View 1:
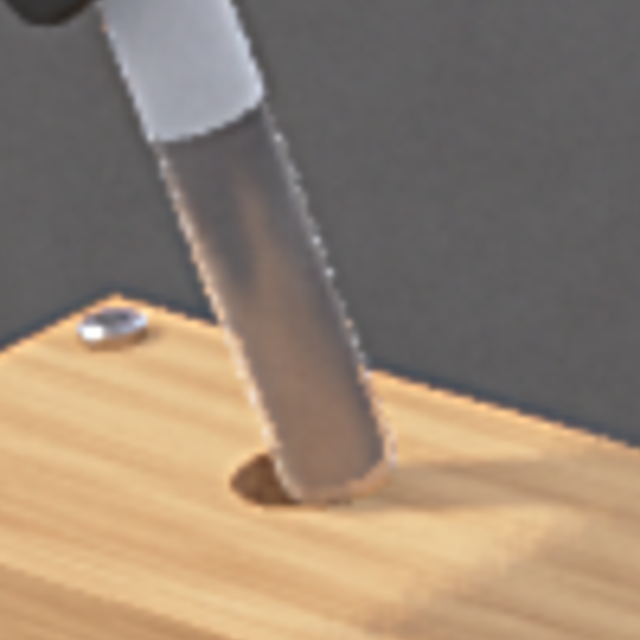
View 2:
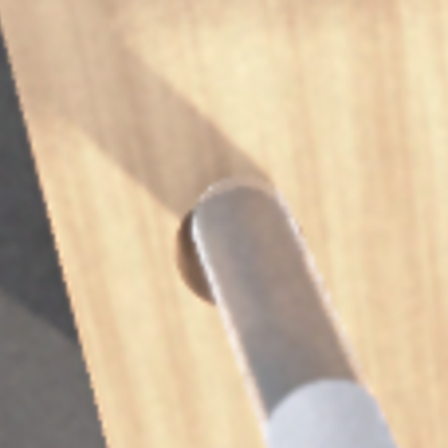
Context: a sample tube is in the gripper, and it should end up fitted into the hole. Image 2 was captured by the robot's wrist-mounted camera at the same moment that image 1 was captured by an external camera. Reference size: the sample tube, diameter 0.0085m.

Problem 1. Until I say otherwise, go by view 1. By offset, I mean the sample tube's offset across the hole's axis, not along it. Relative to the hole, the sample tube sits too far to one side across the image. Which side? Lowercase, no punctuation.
right

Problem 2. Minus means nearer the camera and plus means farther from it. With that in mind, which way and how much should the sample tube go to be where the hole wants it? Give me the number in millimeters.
+3.2 mm

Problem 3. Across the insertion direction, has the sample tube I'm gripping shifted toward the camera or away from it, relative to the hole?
It has shifted toward the camera.

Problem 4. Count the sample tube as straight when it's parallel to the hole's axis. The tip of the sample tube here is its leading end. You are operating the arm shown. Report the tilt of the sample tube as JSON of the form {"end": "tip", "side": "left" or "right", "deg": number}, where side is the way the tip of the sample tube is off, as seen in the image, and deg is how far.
{"end": "tip", "side": "right", "deg": 14}
